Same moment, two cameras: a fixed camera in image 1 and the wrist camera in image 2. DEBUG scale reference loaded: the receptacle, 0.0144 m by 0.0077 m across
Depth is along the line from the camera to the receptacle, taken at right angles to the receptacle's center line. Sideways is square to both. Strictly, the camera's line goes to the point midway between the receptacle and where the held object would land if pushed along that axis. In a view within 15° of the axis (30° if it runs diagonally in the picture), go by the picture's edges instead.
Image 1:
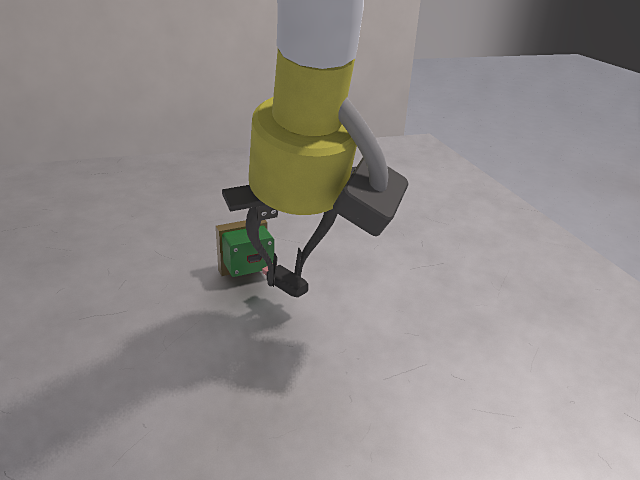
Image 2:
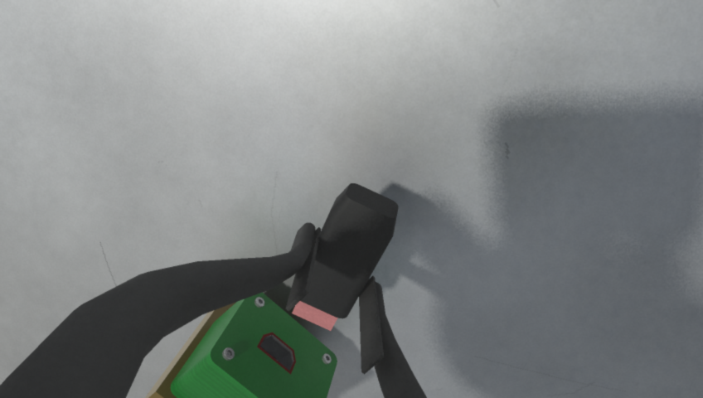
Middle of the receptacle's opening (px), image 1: (254, 258)
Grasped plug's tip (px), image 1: (267, 268)
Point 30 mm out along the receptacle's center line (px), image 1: (265, 273)
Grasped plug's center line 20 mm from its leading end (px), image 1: (281, 277)
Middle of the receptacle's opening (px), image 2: (278, 350)
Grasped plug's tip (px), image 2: (314, 314)
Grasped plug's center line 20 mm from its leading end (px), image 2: (335, 272)
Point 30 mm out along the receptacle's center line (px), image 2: (331, 312)
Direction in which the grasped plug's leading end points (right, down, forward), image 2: [-0.38, 0.79, 0.49]
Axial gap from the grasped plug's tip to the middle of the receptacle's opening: 26.0 mm
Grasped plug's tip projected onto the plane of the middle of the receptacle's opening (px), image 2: (268, 348)
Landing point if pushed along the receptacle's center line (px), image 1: (258, 255)
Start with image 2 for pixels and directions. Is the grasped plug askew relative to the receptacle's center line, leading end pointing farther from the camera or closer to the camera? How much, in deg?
8 deg farther
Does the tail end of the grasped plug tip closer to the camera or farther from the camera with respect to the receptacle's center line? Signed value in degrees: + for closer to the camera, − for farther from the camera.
8
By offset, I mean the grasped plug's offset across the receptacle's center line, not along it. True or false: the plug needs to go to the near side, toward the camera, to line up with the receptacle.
False
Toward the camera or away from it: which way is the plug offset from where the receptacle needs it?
Toward
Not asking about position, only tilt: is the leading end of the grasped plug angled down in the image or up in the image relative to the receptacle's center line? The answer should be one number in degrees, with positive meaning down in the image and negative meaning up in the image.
19
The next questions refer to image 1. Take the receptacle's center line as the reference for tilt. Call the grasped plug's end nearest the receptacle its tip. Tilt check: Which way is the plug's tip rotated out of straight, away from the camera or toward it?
The tip is rotated 10° toward the camera.
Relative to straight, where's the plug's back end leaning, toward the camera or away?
It's leaning away from the camera.
